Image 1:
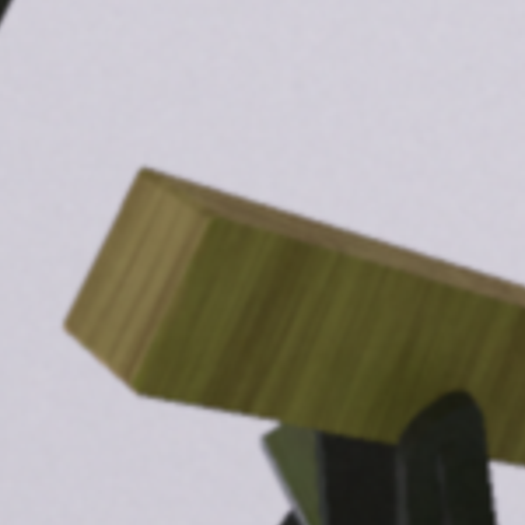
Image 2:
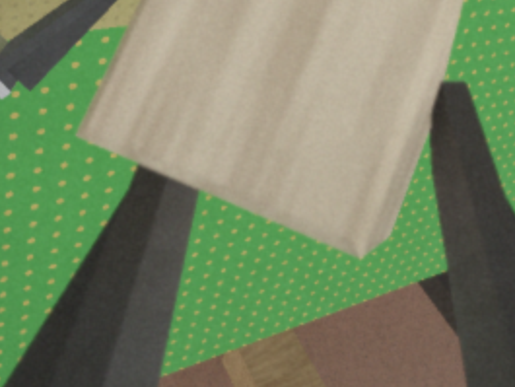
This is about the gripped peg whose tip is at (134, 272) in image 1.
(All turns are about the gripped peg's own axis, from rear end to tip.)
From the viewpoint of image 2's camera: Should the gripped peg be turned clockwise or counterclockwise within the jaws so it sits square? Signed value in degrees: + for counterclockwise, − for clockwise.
21

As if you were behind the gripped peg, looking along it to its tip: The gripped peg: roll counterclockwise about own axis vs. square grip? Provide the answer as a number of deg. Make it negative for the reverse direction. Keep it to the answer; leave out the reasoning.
-21

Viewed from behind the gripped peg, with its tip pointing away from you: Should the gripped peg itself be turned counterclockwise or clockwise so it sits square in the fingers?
Counterclockwise

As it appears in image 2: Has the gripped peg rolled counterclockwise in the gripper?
No
